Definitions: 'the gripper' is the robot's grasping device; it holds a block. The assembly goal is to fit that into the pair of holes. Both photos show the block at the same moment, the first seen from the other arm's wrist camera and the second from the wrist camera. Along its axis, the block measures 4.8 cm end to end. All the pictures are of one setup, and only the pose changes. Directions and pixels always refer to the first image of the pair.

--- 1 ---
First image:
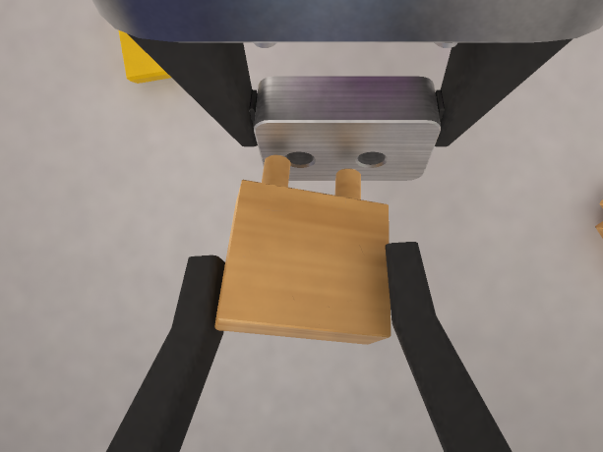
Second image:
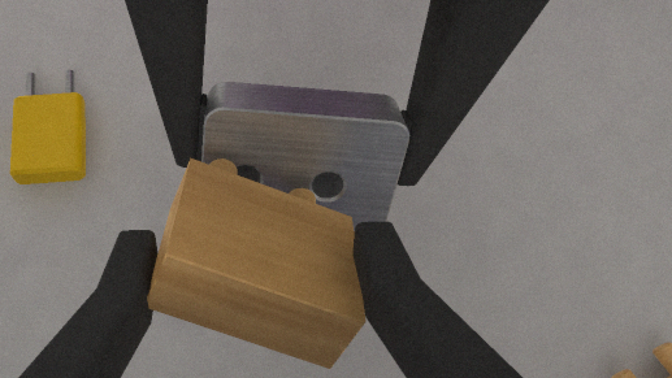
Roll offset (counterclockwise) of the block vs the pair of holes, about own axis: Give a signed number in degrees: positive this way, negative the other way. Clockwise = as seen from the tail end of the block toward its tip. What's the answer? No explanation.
-16.4

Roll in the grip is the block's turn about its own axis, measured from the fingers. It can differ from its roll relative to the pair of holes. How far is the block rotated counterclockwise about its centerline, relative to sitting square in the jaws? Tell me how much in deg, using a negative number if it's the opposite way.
-23.9

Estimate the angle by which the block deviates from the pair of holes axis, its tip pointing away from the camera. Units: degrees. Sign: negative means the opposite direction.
-0.1
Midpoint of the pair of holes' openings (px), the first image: [335, 160]

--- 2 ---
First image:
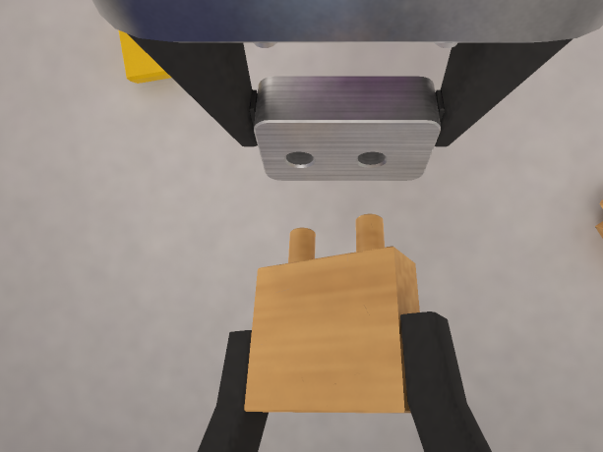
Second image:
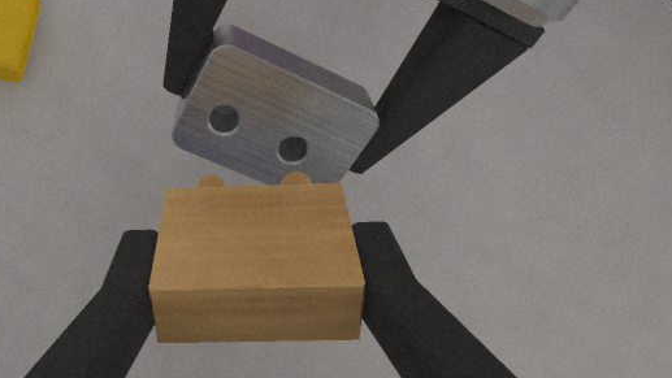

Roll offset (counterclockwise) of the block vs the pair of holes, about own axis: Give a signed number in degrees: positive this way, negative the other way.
29.1

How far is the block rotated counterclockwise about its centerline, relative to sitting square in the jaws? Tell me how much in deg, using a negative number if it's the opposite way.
0.0

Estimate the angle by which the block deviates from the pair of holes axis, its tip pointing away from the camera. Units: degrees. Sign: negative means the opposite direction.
0.1
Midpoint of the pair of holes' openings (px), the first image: [335, 160]

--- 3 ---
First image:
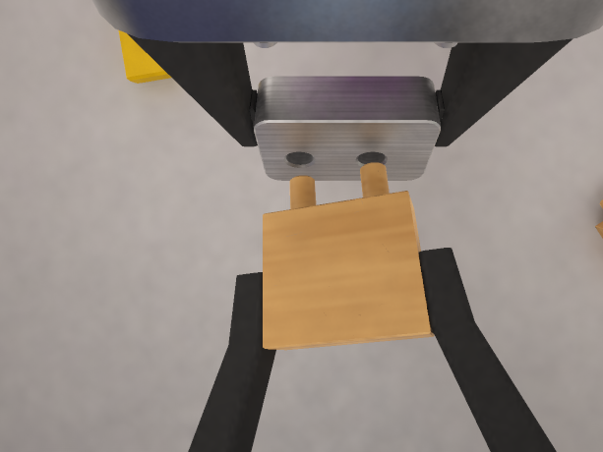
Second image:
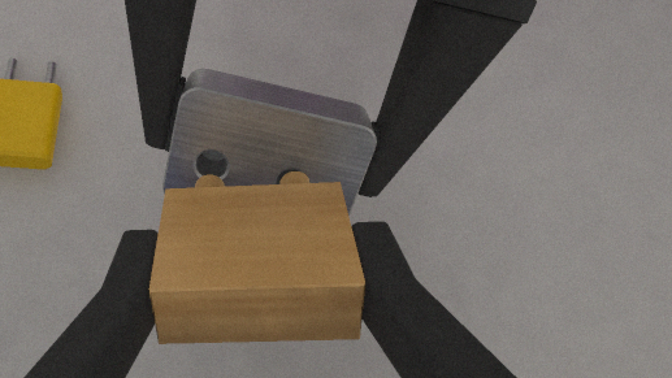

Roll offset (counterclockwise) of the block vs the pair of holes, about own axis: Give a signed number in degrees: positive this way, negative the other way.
15.7

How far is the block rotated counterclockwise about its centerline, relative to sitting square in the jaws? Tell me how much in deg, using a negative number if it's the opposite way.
0.0

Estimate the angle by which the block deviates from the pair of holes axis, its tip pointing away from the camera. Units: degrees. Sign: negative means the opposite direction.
-4.5
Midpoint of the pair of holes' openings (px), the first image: [335, 160]

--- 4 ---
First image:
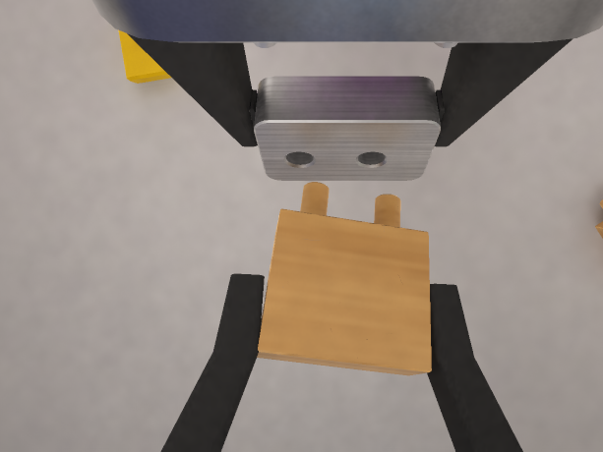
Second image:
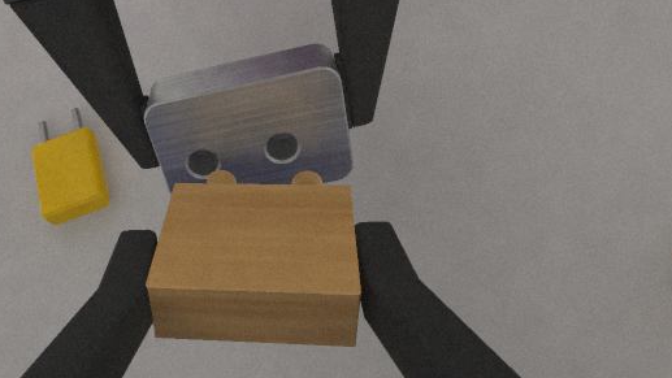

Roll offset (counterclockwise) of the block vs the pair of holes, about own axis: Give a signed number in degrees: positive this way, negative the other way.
-10.4

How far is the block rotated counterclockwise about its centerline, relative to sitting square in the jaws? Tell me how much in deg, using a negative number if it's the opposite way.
0.1

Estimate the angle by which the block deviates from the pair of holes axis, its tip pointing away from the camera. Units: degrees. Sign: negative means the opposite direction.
0.0
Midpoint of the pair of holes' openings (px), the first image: [335, 160]

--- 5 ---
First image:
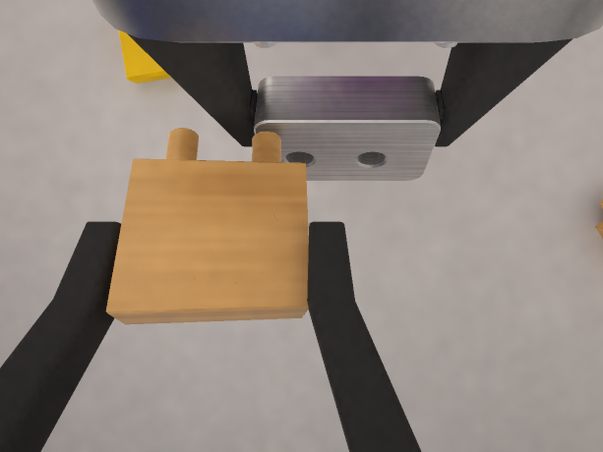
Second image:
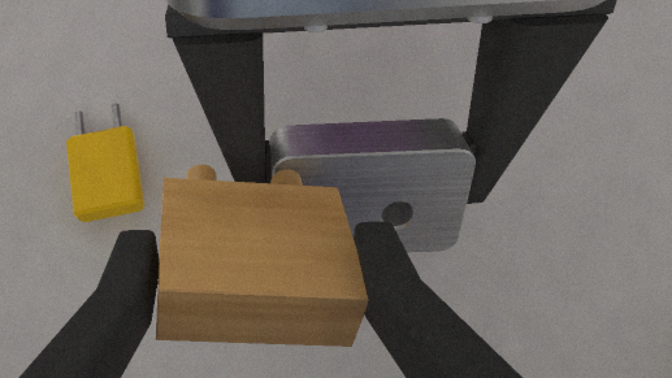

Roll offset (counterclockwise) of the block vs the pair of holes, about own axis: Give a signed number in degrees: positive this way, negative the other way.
-9.6

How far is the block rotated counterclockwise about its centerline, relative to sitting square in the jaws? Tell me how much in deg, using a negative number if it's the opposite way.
-9.7

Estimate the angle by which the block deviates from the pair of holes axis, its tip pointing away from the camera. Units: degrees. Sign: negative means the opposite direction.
-1.7
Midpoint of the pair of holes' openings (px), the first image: [335, 160]

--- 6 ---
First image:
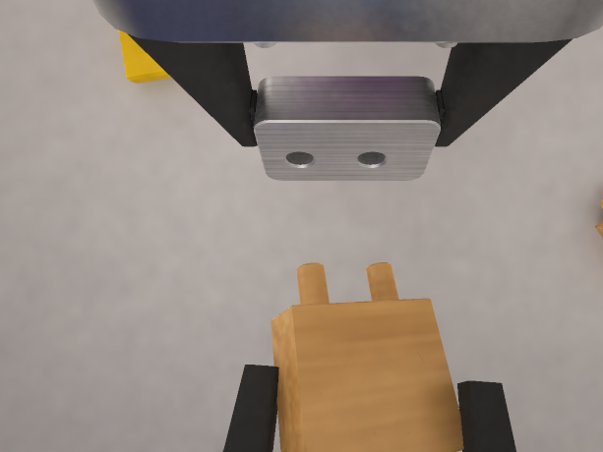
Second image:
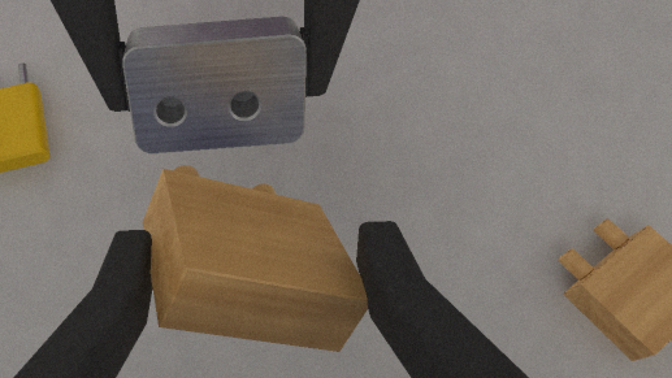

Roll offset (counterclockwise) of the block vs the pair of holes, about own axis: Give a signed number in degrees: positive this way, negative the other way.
-25.2

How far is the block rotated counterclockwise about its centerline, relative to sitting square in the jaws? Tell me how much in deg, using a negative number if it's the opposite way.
-25.2

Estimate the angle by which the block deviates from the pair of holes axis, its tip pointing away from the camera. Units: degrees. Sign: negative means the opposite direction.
-0.4
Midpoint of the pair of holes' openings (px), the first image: [335, 160]
